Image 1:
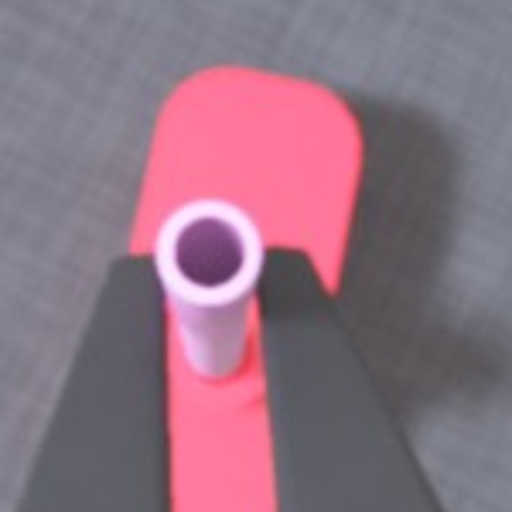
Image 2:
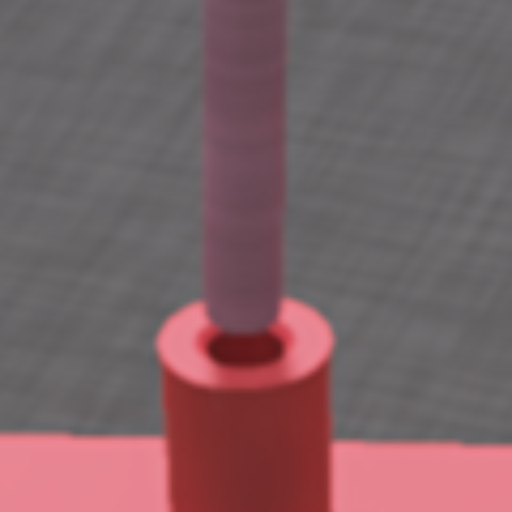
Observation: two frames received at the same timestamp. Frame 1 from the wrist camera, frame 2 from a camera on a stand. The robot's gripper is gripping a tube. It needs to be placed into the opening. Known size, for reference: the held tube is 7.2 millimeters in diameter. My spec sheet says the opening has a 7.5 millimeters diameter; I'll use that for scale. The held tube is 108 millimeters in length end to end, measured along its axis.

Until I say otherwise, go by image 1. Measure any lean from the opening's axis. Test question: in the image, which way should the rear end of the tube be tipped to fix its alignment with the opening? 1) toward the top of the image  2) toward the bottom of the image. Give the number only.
2
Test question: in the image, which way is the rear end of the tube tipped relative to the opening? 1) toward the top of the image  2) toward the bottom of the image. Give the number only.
1
